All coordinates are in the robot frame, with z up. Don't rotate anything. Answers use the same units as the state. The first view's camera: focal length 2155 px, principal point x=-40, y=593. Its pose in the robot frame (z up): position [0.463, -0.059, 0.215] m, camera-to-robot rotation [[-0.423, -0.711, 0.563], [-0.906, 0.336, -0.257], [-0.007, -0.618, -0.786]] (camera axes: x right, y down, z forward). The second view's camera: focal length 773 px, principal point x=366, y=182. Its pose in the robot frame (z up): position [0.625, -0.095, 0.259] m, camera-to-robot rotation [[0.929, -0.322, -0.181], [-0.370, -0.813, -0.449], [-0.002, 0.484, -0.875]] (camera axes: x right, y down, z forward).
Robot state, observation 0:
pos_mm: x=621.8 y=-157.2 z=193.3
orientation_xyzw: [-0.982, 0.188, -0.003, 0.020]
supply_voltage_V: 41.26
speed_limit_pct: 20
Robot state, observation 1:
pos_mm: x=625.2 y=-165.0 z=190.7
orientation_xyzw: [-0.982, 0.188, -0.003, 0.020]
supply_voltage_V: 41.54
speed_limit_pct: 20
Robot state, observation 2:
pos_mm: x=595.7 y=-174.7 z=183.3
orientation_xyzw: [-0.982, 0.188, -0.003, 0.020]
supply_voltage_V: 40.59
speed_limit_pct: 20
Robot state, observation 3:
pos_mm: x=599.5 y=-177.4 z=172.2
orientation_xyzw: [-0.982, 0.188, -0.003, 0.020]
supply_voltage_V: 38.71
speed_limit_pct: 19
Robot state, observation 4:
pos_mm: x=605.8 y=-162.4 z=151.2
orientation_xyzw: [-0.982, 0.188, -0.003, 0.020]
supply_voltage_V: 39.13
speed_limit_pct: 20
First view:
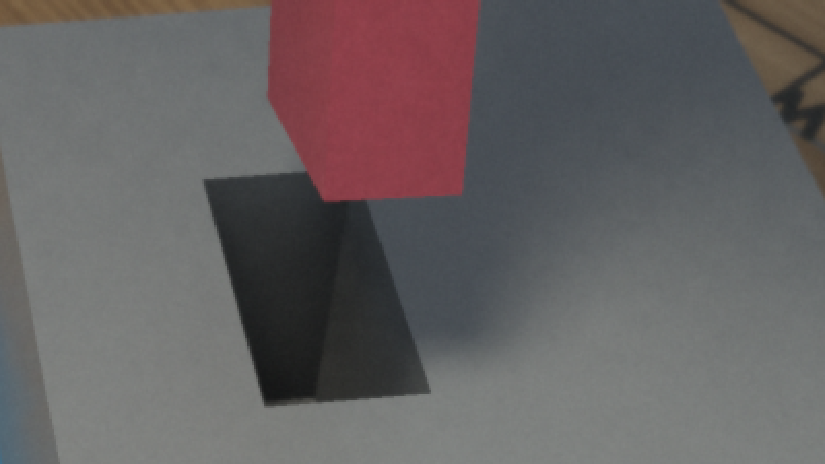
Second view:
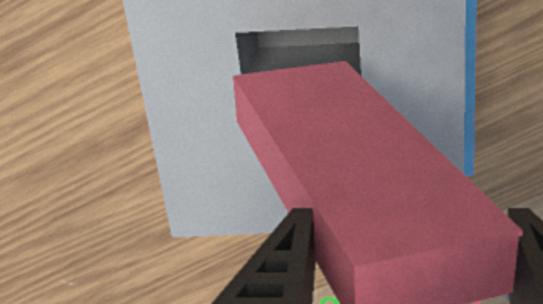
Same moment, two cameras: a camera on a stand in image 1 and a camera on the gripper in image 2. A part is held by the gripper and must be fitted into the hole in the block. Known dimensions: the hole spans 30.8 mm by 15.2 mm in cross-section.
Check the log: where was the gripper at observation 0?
x=621.8 y=-157.2 z=193.3
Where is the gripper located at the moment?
x=605.8 y=-162.4 z=151.2
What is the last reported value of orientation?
[-0.982, 0.188, -0.003, 0.020]
